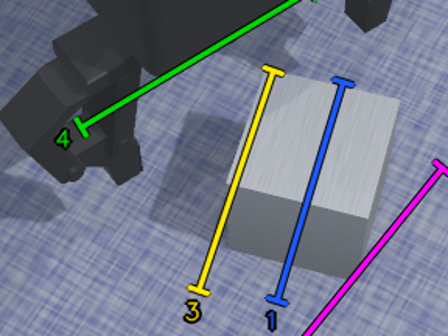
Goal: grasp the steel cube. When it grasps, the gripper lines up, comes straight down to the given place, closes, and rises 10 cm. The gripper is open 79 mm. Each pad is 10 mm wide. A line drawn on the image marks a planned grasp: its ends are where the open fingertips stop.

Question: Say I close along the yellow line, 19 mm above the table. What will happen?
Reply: It's held firmly, and lifts cleanly.
